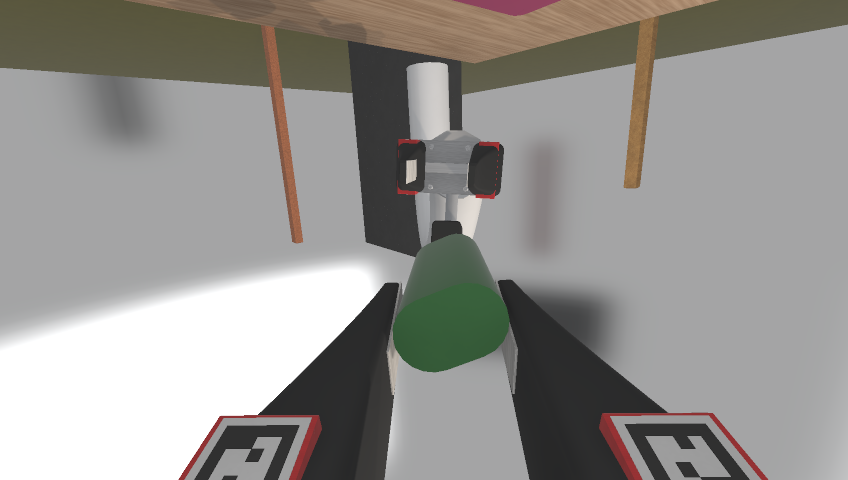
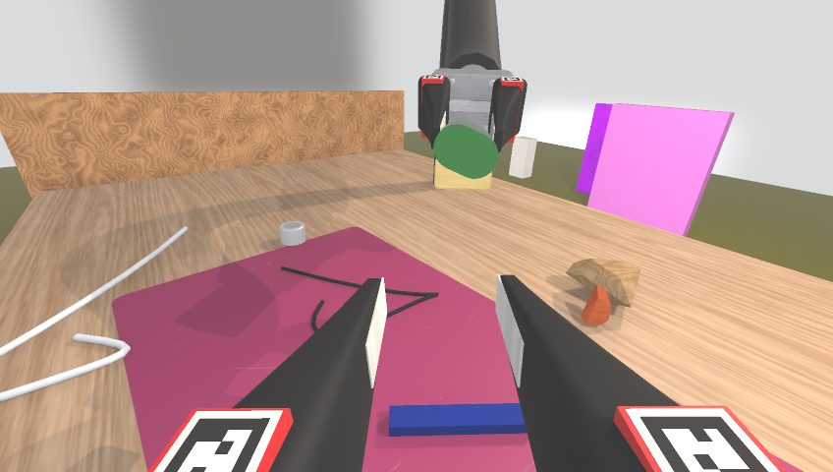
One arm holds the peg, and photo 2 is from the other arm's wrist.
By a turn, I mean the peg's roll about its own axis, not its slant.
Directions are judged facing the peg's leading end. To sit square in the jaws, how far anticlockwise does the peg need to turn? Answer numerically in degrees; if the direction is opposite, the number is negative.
21
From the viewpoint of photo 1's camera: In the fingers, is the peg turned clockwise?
No
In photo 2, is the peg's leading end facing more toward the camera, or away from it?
Toward
